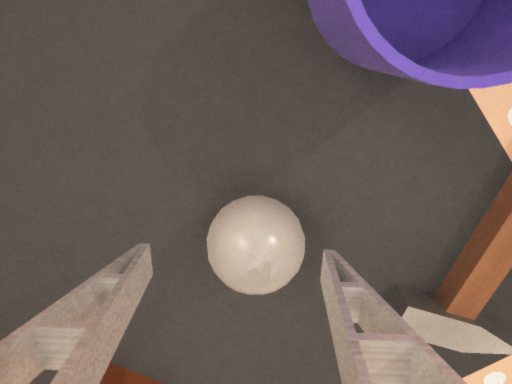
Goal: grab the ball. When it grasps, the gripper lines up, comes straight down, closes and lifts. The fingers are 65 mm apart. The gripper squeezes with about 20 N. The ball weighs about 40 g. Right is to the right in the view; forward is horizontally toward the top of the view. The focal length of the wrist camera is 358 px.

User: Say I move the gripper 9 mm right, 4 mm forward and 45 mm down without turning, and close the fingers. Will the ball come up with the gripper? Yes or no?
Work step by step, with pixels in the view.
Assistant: Open fingertips: [197, 202] and [329, 207]
Their height above the table: 26 mm
Way in: clear.
The fingers overlap it by 19 mm from their tips.
They meet a corner or a slope.
That's too steep for friction to hold.
Answer: No

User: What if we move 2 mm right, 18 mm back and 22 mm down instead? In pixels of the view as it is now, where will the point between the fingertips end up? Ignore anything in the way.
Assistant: [244, 268]

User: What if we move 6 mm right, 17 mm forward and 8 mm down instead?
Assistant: [252, 212]

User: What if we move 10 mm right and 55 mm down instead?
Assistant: [264, 202]
